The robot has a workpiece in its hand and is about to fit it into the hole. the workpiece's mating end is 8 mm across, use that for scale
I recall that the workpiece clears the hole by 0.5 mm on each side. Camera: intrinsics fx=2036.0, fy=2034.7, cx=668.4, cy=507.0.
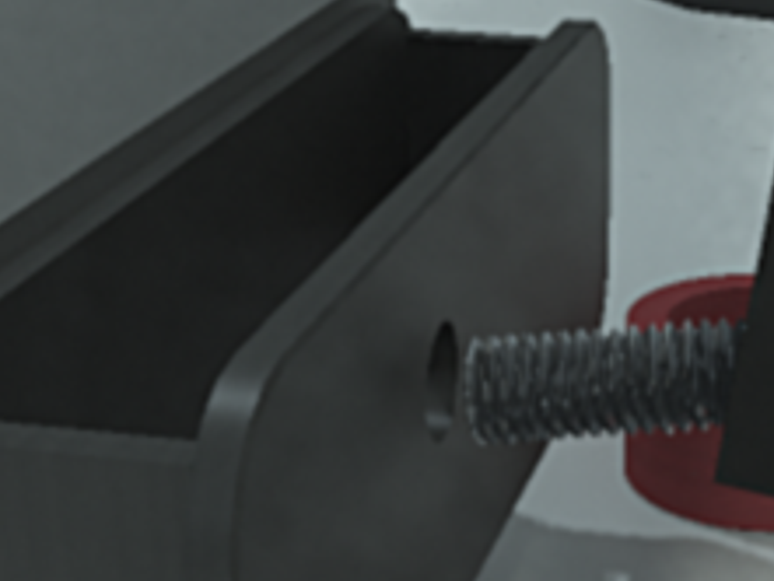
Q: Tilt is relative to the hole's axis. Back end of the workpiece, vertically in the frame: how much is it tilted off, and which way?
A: 9°, up
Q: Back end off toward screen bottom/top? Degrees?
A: Toward screen top, 9°
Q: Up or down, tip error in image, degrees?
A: Down 9°
